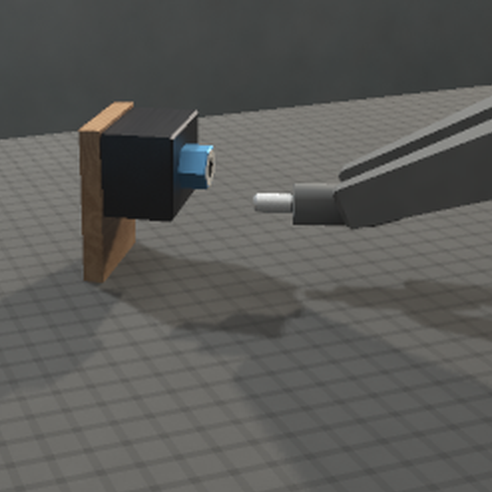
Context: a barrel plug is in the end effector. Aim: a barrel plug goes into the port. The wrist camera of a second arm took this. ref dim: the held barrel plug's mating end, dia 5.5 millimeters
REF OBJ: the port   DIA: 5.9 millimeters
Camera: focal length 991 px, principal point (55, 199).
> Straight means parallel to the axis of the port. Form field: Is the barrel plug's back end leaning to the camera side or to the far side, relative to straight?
The back end leans 9° to the far side.

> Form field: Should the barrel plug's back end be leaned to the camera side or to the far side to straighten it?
The back end should be leaned 9° to the camera side.

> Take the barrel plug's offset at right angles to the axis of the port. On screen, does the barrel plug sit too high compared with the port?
No

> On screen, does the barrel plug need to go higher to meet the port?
Yes

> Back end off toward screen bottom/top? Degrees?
Toward screen top, 3°

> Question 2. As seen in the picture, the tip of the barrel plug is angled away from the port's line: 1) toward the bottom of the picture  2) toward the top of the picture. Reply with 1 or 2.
1
